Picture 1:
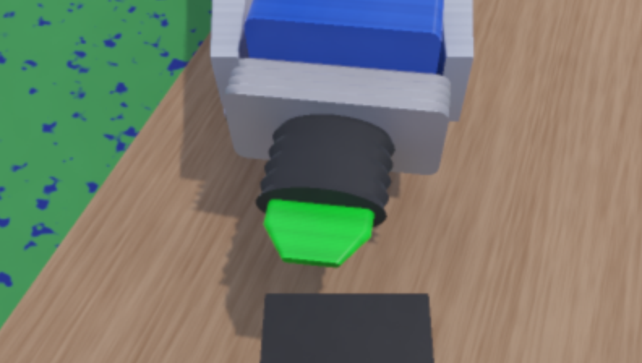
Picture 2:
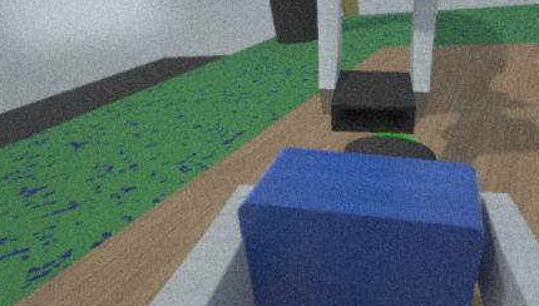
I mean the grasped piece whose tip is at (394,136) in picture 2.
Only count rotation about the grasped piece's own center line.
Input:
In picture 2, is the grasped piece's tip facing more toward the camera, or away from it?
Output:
Away

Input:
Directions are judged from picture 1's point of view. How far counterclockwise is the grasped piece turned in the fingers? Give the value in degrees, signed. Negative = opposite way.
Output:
0

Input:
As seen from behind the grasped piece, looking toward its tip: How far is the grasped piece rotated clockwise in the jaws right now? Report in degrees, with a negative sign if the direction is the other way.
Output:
0

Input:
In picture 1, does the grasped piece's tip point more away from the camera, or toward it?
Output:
Toward
